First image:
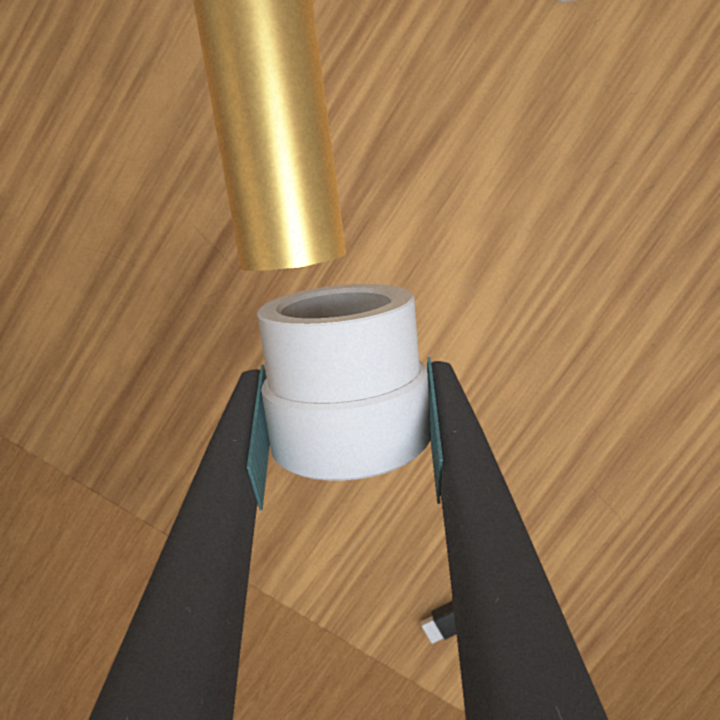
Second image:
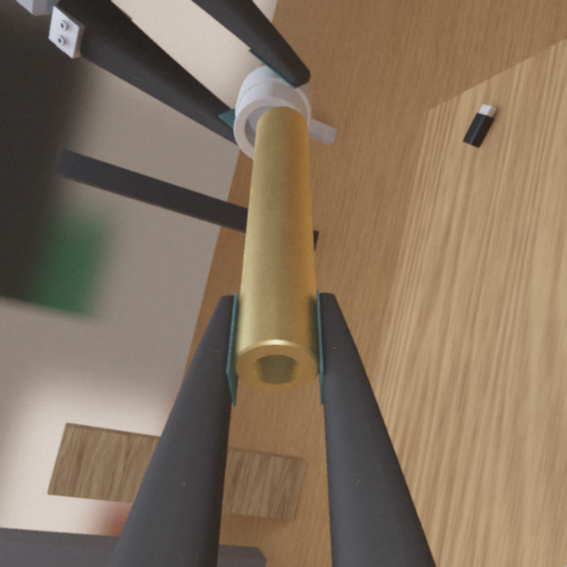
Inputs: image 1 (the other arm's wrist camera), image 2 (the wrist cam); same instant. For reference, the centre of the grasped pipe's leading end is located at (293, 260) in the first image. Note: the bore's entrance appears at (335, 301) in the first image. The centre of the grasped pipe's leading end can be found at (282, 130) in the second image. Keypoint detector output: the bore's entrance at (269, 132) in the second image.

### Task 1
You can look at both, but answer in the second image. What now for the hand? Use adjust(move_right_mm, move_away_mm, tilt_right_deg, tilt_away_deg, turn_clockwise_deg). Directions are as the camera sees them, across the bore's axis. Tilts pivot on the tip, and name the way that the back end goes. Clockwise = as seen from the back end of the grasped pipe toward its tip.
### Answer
adjust(-5.0, 6.4, -3, 1, 0)
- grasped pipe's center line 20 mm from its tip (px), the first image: (277, 157)
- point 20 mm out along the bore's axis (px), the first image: (323, 199)
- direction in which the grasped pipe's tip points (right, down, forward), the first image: [0.13, 0.95, 0.27]
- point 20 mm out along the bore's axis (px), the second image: (265, 156)
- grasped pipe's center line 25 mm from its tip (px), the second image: (281, 162)
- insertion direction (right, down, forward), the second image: [0.07, -0.70, 0.71]
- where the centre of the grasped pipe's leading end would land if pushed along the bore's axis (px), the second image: (283, 121)
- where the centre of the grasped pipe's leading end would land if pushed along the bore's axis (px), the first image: (299, 302)
